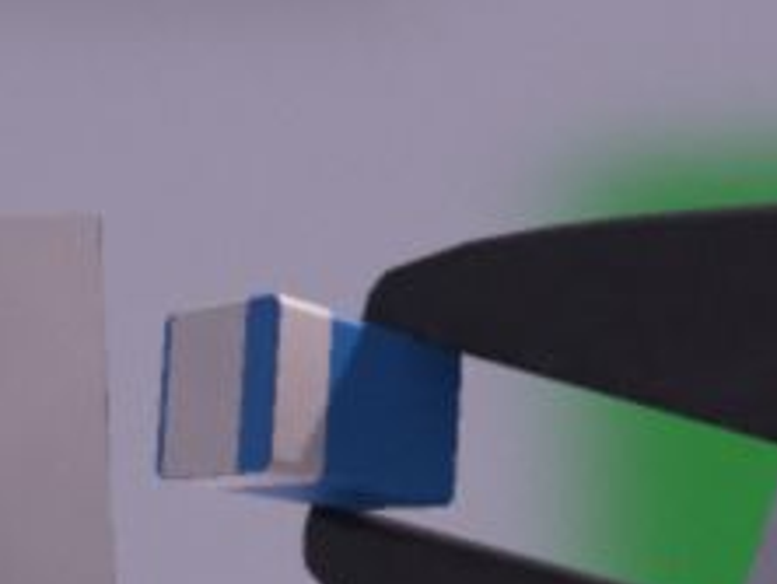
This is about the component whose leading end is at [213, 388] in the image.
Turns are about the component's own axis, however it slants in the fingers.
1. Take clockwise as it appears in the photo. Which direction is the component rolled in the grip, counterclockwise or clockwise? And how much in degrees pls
counterclockwise, 17°
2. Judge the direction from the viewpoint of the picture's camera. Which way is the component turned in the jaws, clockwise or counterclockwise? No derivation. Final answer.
counterclockwise
